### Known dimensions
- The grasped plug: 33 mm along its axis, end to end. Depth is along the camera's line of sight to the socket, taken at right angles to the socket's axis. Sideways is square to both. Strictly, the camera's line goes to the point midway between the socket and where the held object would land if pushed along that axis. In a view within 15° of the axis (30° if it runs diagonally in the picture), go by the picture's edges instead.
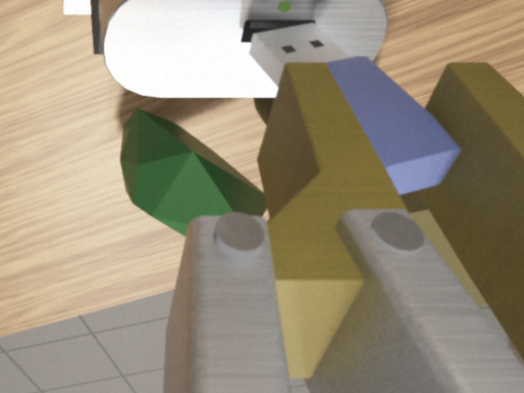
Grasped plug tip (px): (280, 37)
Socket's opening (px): (277, 31)
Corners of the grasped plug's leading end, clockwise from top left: (252, 32), (313, 21), (306, 42), (247, 53)
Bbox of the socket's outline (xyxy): [239, 19, 316, 43]
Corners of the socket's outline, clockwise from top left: (244, 19), (316, 19), (309, 43), (239, 43)
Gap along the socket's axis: 1.8 mm
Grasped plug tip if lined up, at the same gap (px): (280, 37)
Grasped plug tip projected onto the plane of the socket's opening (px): (277, 31)

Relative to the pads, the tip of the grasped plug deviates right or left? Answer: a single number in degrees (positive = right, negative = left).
-16.5

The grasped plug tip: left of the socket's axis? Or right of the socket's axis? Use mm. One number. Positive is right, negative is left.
0.0

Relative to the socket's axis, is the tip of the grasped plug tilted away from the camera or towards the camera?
Towards

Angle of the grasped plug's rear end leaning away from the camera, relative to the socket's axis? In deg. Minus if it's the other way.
+10.5

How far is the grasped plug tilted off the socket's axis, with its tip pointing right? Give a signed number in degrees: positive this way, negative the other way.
-13.0

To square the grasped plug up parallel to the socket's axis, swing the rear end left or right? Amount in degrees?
13.0° left
